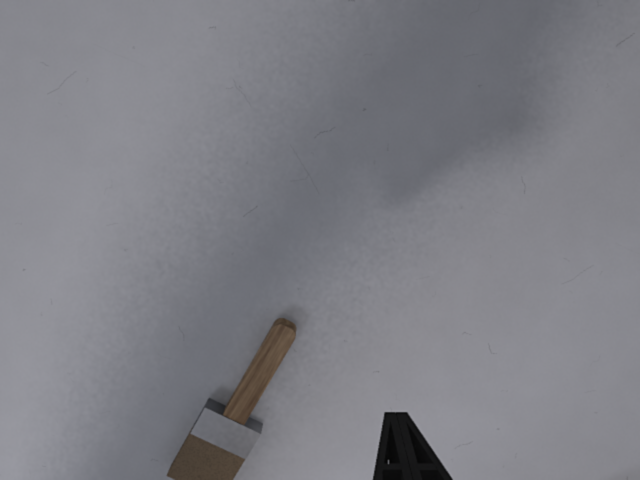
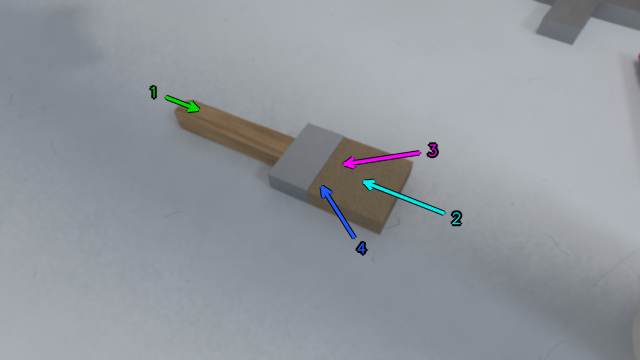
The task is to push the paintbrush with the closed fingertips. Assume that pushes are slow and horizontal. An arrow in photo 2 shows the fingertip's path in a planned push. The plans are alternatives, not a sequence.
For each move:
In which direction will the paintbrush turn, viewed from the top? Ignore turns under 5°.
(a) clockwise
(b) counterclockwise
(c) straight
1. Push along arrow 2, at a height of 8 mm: c
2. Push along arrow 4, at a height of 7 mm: b
